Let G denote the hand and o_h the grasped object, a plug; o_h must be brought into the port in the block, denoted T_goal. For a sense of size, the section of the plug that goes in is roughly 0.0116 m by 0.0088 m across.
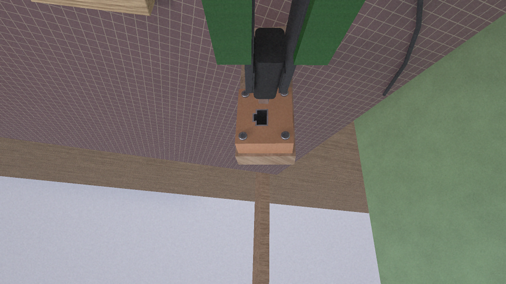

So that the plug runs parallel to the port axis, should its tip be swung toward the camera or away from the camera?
Toward
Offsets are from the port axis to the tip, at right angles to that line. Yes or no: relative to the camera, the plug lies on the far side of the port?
Yes
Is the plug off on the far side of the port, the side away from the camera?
Yes
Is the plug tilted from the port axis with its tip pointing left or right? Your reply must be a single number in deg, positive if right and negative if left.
-5
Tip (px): (263, 95)
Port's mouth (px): (261, 117)
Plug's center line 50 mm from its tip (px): (269, 51)
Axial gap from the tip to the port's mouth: 1.31 cm
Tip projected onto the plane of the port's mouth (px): (264, 106)
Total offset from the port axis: 0.92 cm
